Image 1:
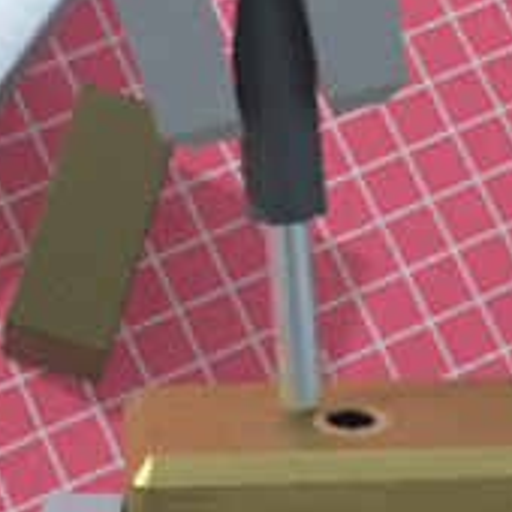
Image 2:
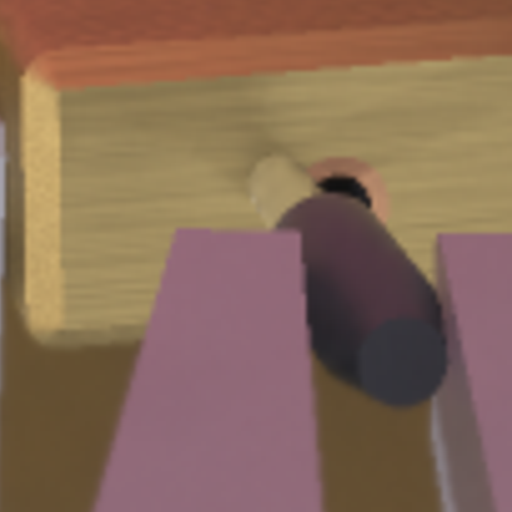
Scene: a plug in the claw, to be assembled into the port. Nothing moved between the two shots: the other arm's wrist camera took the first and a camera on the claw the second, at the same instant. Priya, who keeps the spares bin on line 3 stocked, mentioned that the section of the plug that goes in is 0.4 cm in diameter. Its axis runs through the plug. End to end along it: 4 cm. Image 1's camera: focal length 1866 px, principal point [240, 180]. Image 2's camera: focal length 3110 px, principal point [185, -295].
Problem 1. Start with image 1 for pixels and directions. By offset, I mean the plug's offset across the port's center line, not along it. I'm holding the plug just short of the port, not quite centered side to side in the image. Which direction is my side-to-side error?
Leftward.
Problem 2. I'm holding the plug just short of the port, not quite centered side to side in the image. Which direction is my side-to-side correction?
Rightward.
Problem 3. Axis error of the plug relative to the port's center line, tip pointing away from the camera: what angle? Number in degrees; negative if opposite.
-5
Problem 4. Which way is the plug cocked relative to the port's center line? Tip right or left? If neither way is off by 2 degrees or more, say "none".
Right
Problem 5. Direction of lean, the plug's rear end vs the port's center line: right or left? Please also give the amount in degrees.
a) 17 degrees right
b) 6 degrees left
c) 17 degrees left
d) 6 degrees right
b
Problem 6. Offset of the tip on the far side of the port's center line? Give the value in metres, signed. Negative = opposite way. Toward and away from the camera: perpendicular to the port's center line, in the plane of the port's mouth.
0.002
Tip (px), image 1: [303, 408]
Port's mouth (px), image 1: [350, 420]
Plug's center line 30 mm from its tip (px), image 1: [275, 79]
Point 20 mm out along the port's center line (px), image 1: [356, 205]
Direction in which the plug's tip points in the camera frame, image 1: [0.09, 0.98, 0.19]
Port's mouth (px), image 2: [337, 208]
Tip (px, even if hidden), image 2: [277, 183]
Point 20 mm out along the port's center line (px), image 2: [429, 320]
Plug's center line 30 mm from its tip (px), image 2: [367, 311]
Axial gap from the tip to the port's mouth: 0.000 m
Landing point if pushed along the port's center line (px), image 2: [276, 181]
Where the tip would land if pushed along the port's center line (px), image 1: [303, 411]
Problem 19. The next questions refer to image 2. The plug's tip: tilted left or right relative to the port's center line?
Right
